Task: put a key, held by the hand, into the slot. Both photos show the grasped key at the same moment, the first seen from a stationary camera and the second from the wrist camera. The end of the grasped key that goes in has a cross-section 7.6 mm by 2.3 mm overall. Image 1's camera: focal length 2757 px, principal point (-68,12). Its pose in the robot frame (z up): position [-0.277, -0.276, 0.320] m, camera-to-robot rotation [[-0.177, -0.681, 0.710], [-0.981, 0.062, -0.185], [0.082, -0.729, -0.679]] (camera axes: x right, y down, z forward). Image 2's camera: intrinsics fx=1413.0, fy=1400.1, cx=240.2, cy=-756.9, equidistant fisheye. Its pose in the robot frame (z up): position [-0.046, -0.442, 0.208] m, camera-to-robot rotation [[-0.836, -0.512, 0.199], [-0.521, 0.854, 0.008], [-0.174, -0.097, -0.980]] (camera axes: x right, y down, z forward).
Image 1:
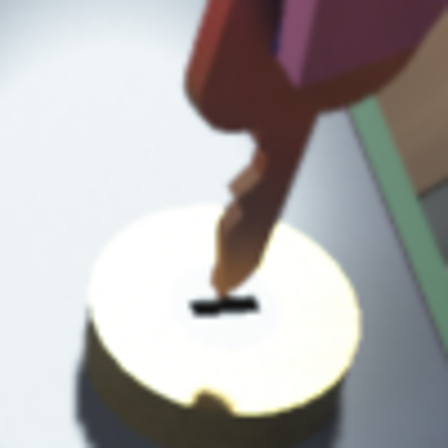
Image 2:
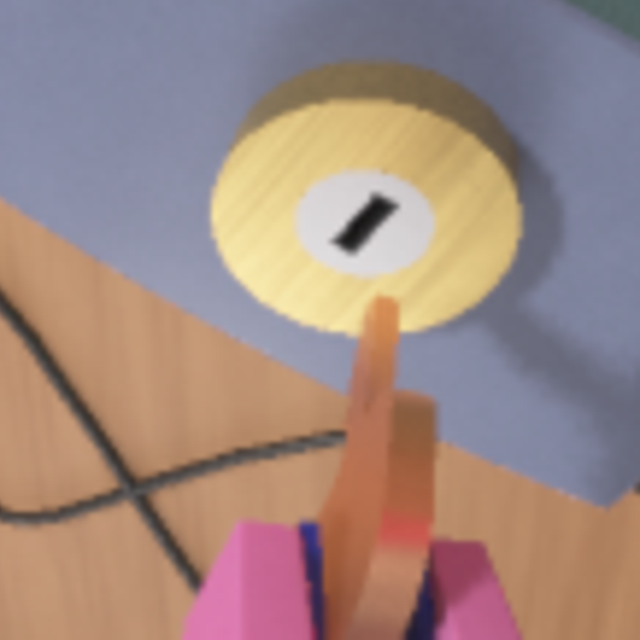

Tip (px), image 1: (221,288)
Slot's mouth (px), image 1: (224,306)
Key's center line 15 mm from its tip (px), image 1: (255,192)
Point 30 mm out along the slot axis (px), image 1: (267,121)
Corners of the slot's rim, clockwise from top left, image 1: (186,299), (256,294), (262,313), (192,319)
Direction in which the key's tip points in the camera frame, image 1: [-0.18, 0.74, 0.64]
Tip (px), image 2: (377,311)
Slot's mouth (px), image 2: (364,224)
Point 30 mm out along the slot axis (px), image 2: (327,411)
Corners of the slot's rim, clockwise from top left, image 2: (375,191), (400,204), (353,256), (329,243)
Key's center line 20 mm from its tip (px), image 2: (365,427)
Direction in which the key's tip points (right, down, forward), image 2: [0.13, 0.19, 0.97]
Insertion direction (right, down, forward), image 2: [0.17, 0.10, 0.98]
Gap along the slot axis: 9 mm
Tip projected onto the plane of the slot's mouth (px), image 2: (385,262)
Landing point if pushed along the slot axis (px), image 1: (209,339)

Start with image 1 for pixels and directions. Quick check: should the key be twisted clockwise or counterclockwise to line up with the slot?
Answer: clockwise

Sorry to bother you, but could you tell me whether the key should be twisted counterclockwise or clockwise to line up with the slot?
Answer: Clockwise

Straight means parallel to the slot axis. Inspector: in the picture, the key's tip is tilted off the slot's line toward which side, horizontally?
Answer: Left

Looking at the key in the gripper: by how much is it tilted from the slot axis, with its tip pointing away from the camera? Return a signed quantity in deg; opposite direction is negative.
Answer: -3

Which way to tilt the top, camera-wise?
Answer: Toward the camera.

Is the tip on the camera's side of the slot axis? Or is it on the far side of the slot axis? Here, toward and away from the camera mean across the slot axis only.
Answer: Camera's side

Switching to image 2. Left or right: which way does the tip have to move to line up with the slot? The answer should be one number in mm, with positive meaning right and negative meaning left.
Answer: -3

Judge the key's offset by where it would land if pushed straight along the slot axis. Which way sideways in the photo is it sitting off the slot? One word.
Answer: right
